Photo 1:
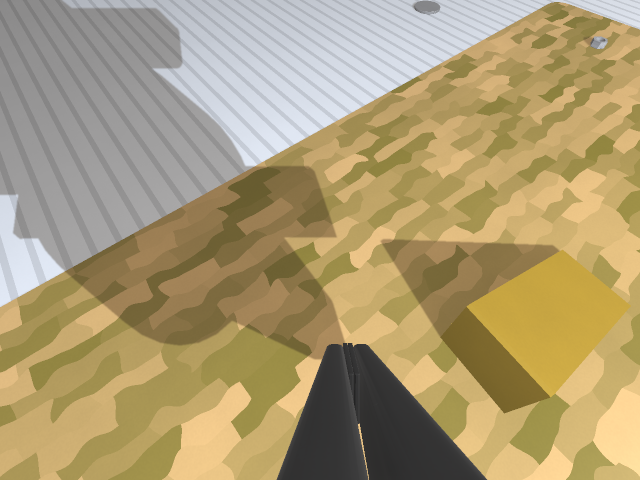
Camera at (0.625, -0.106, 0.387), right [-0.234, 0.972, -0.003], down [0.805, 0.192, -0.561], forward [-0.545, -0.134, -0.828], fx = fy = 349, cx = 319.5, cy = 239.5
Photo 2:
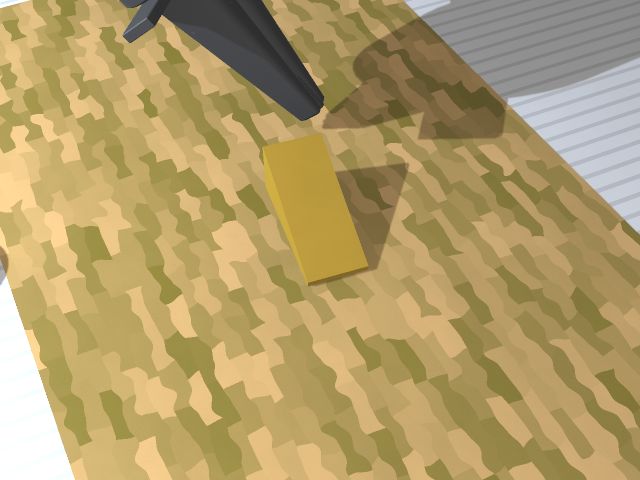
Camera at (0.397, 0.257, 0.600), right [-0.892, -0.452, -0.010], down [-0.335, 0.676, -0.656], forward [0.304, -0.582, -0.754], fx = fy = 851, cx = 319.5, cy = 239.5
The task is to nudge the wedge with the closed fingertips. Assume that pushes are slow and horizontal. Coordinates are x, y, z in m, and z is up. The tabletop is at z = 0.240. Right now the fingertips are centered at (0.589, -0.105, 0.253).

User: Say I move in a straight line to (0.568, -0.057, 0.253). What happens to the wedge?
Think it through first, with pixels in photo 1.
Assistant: The push goes from (347, 363) to (479, 338).
In photo 1, it goes mostly right.
The center of mass is at (531, 326).
The push's line passes through the center of mass.
Pushing right, through the center of mass, slides it with almost no turn.
Answer: It slides along with almost no turn.

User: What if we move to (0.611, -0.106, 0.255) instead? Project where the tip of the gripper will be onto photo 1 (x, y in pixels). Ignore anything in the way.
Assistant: (332, 426)
